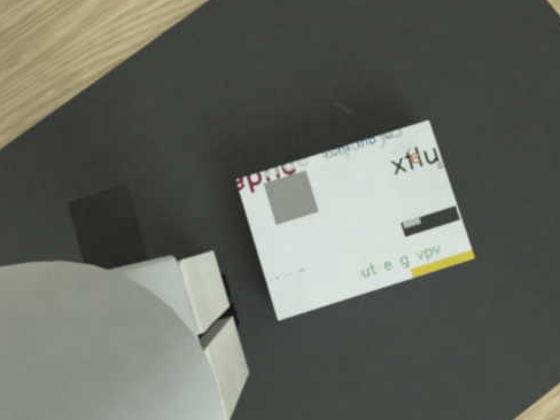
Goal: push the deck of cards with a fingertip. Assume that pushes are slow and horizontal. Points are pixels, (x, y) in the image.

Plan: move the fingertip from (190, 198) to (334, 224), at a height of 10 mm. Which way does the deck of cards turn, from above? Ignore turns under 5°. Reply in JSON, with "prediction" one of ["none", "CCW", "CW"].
{"prediction": "none"}
